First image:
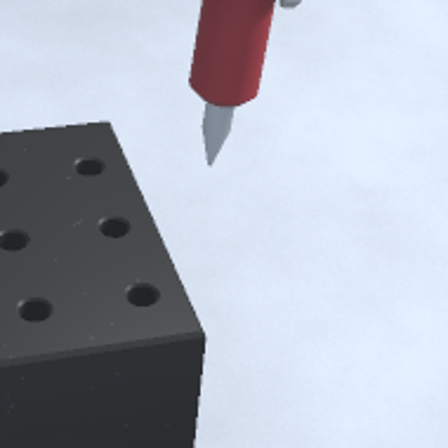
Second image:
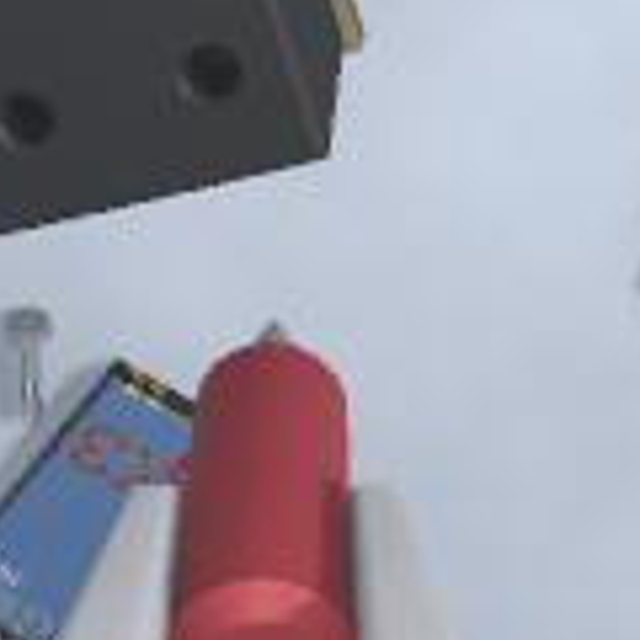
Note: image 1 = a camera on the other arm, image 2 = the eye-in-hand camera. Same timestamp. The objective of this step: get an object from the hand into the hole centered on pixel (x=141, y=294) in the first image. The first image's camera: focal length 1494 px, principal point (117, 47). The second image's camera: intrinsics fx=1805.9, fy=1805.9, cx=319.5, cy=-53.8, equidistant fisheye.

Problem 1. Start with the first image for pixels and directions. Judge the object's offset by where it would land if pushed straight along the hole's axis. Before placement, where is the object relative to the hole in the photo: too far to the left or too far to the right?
It's too far to the right.
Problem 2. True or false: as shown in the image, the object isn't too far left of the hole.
True
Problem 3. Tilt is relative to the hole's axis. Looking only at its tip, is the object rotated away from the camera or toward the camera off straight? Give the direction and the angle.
Toward the camera, 5°
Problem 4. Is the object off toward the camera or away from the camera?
toward the camera
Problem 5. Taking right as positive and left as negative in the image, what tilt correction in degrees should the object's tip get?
4°
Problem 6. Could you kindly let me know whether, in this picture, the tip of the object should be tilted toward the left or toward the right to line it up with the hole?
The tip should be tilted toward the right.
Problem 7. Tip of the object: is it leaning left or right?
Left.
